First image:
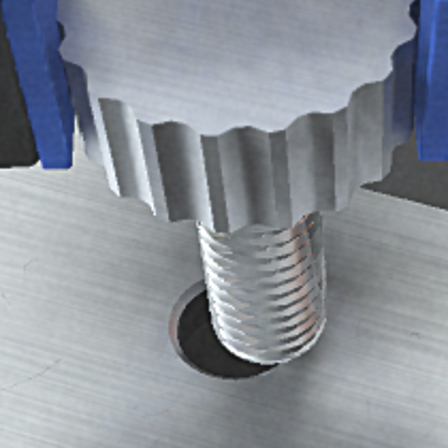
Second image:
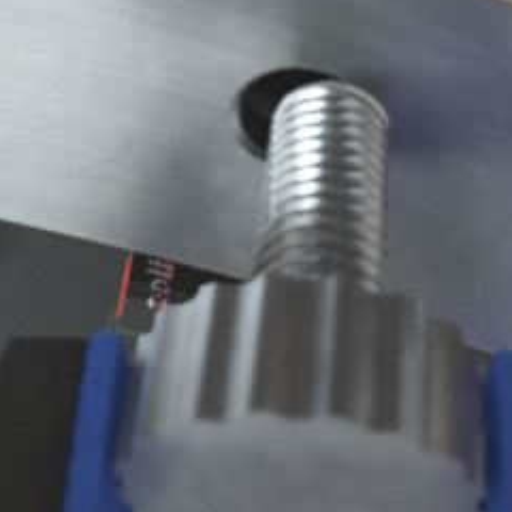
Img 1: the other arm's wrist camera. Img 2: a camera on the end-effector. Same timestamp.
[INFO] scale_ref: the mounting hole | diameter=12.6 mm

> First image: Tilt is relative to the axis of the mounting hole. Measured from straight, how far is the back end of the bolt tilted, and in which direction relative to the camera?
2°, toward the camera

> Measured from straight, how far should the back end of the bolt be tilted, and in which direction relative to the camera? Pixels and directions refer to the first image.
2°, away from the camera

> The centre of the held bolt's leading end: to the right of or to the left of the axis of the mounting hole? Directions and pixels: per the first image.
right

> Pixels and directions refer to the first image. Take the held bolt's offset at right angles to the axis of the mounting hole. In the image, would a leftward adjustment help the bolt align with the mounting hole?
Yes

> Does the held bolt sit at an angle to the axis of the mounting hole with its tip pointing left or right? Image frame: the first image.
right

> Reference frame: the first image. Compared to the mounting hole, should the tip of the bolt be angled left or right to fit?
Left.
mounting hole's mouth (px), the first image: [237, 324]
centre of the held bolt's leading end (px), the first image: [270, 319]
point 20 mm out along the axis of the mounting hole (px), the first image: [227, 192]
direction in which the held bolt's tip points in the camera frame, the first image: [0.01, 0.55, 0.84]
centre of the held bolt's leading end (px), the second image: [331, 122]
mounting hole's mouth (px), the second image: [298, 120]
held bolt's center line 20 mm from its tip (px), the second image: [318, 271]
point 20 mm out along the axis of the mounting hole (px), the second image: [288, 264]
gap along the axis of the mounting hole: 0.4 mm
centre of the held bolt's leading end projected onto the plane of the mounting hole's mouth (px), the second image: [331, 120]
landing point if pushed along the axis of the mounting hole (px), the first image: [270, 321]
